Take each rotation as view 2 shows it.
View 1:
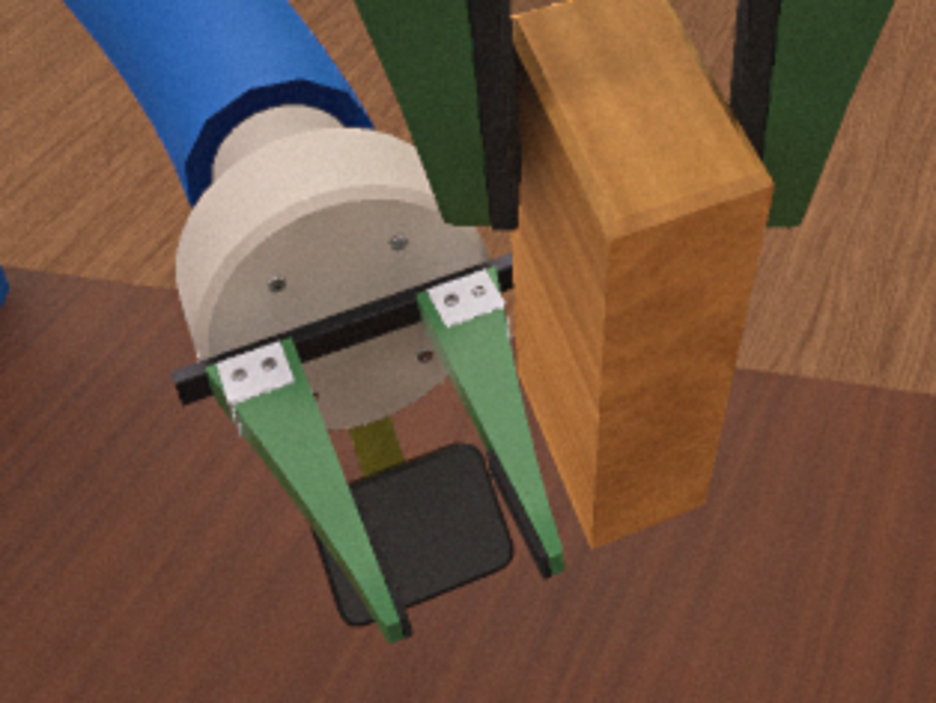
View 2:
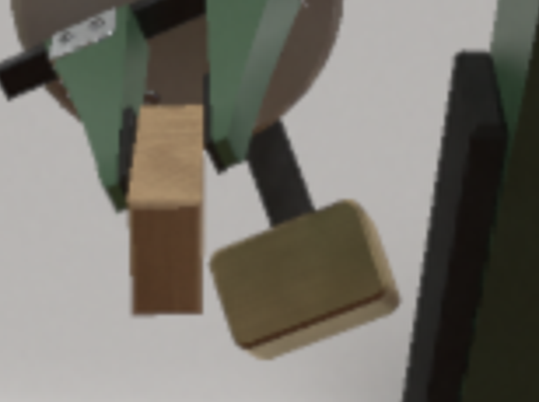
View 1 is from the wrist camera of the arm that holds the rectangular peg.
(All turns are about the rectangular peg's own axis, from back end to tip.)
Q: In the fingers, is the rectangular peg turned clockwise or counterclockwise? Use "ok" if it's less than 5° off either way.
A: Clockwise

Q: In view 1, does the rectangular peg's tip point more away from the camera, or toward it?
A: Away

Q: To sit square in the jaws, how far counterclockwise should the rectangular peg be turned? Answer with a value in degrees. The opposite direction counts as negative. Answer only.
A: 23

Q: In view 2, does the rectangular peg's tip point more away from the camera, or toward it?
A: Toward
